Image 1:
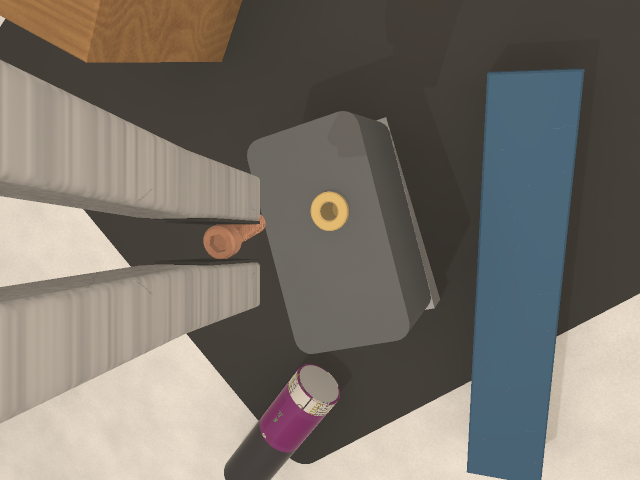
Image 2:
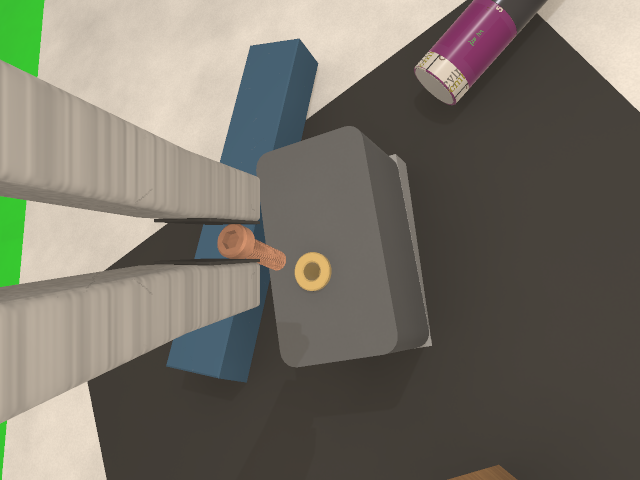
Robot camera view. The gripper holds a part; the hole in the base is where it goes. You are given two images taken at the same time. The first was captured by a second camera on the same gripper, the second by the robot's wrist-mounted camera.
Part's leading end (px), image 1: (257, 222)
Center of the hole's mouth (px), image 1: (328, 211)
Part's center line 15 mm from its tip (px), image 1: (228, 237)
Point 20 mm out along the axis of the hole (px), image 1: (302, 216)
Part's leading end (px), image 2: (278, 261)
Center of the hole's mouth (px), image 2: (311, 271)
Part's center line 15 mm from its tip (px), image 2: (243, 245)
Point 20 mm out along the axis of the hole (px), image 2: (279, 265)
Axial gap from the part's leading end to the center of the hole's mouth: 0.033 m
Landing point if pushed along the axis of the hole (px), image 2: (331, 271)
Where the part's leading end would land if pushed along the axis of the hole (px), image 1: (307, 212)
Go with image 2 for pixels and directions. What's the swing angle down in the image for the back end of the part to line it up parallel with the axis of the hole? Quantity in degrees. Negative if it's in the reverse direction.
7.7
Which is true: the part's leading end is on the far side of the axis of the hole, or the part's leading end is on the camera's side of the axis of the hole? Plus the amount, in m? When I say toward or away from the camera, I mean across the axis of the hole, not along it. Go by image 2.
Camera's side, 0.007 m
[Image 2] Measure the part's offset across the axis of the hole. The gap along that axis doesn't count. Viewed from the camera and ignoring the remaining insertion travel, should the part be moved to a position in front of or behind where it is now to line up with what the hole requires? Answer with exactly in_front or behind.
behind
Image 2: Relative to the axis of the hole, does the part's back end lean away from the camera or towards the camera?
Away
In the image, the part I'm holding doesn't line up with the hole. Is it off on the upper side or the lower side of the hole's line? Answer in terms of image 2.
upper
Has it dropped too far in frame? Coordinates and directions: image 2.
No
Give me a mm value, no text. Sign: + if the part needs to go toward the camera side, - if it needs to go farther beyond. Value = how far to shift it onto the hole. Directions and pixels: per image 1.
7
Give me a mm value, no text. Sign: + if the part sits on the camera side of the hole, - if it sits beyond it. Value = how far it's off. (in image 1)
-7
